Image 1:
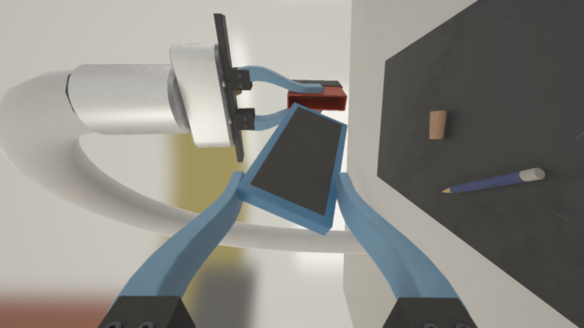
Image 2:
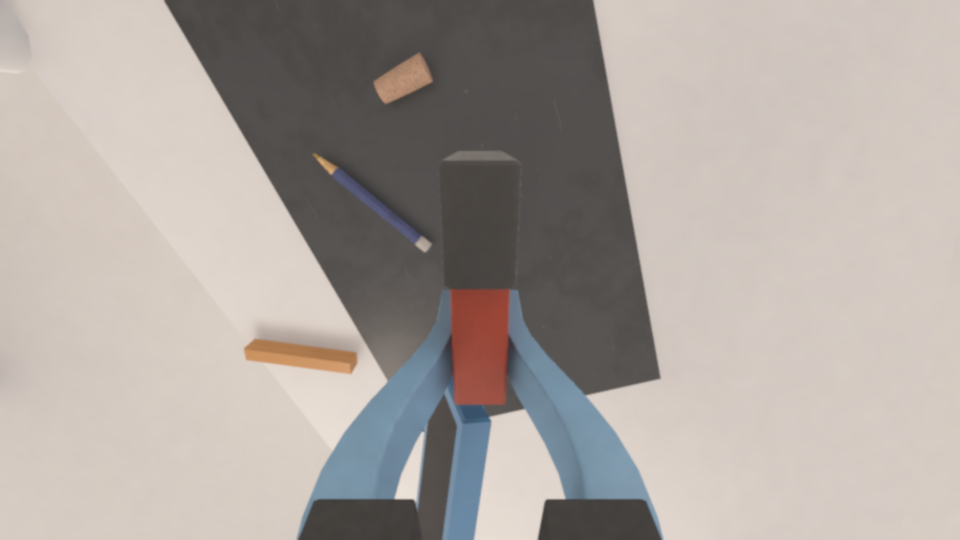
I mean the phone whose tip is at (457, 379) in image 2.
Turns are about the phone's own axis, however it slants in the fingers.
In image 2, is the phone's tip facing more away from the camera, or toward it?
Toward

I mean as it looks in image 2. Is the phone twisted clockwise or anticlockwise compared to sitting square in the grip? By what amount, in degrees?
16 degrees anticlockwise
